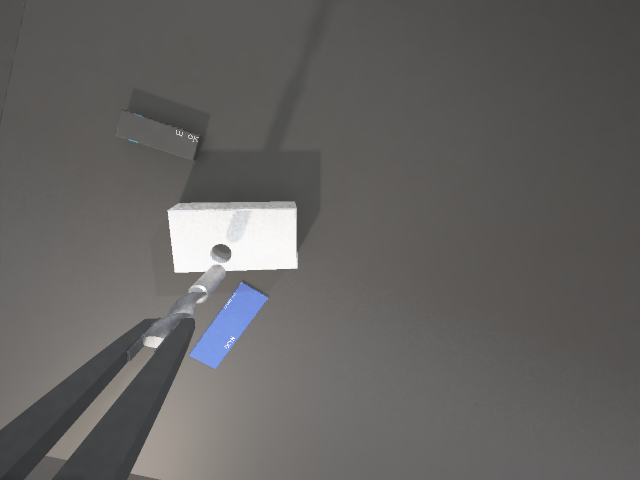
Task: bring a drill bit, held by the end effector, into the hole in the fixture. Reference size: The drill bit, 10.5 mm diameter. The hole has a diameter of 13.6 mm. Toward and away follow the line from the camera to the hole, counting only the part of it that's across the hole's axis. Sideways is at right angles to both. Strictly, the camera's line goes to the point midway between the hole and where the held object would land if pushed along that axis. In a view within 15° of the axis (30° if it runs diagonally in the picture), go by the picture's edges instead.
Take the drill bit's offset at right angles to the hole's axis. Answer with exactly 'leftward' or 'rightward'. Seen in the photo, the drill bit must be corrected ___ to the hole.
leftward

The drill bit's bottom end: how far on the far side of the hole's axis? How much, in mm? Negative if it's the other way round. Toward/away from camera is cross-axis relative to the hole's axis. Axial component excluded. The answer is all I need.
7

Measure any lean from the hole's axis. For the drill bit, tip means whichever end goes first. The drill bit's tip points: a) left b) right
b

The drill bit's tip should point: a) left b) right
a

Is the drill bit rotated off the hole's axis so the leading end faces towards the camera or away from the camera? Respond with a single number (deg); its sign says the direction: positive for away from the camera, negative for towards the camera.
1

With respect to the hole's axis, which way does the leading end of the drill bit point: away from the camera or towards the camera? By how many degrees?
away, 1°

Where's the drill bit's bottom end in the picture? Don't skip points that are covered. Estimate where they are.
(217,271)

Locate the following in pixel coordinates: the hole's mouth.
(221,253)

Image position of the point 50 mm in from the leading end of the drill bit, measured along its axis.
(190,301)

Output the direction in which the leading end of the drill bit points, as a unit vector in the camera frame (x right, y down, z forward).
[-0.02, -0.21, 0.98]

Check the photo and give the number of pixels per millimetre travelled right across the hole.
1.5

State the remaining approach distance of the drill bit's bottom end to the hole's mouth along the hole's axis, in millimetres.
14 mm

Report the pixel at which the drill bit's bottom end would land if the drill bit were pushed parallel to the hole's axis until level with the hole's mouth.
(221,264)

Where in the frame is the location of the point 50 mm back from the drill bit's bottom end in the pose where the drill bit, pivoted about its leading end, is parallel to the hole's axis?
(201,308)
